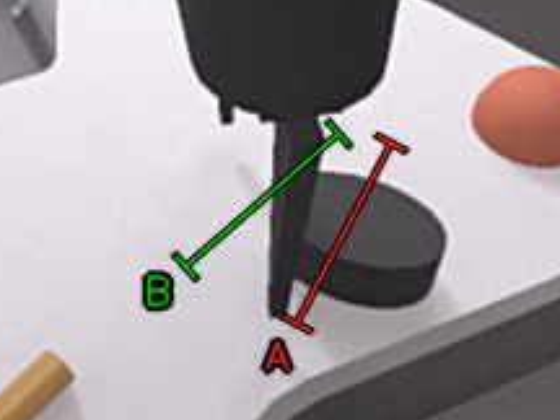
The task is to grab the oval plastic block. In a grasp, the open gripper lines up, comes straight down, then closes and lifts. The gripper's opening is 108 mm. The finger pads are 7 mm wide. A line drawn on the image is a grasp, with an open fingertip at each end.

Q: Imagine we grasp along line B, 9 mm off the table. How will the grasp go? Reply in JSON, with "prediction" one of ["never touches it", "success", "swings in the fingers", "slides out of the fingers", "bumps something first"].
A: {"prediction": "never touches it"}
